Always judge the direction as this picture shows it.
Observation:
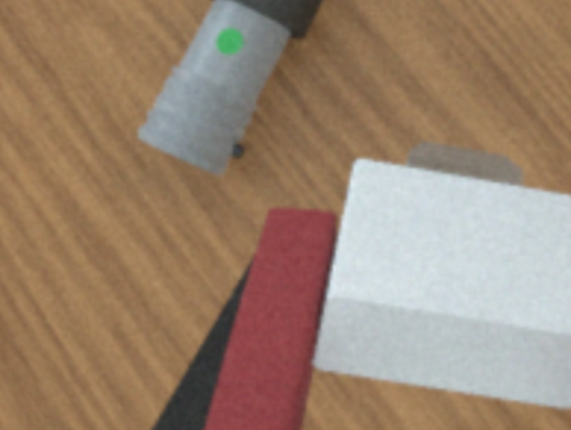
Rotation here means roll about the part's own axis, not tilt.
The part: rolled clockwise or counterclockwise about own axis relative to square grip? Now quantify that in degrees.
Clockwise, 6.7 deg
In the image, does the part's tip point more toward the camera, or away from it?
Away
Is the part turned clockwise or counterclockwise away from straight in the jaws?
Clockwise
